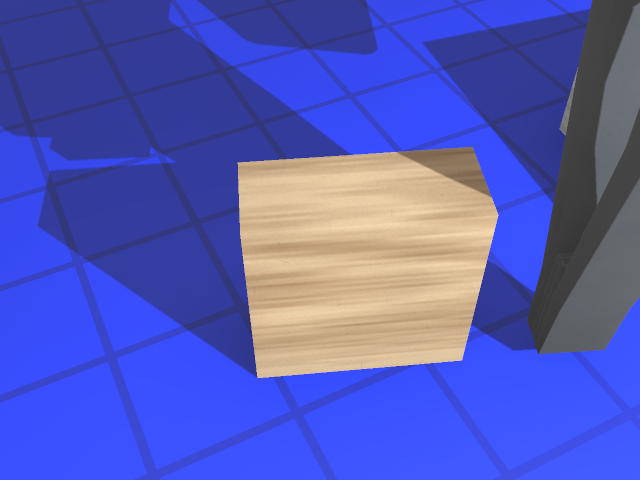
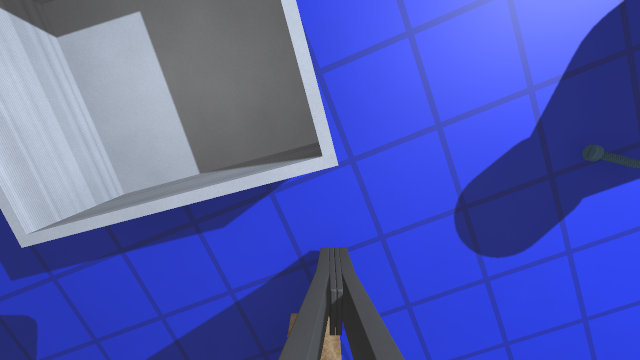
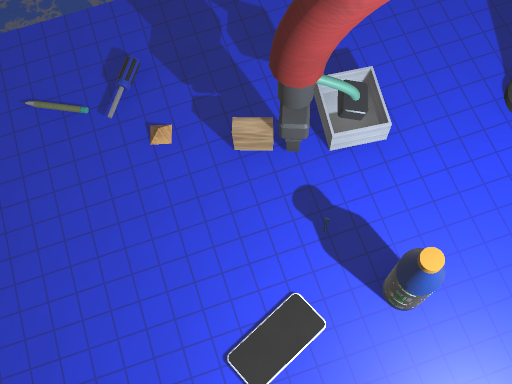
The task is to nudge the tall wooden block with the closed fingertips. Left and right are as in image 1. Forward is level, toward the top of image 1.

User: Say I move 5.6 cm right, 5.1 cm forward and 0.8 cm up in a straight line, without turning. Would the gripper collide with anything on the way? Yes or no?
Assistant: Yes
